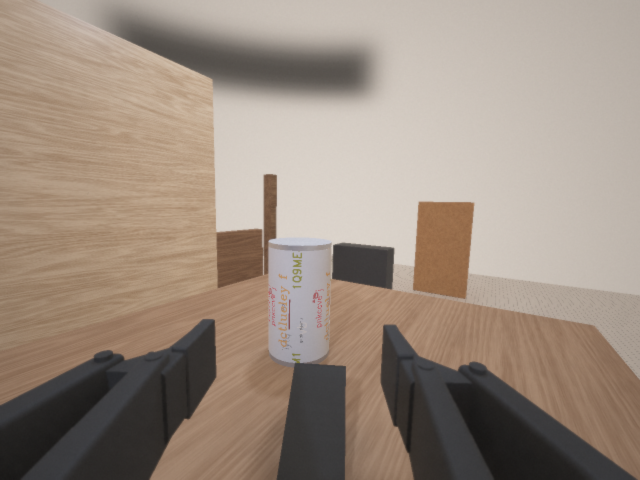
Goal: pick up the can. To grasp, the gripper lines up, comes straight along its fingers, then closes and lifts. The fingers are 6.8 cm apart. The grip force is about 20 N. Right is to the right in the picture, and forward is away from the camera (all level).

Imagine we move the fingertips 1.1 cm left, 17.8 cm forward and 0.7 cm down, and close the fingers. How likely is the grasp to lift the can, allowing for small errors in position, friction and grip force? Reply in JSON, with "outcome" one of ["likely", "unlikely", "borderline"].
{"outcome": "borderline"}
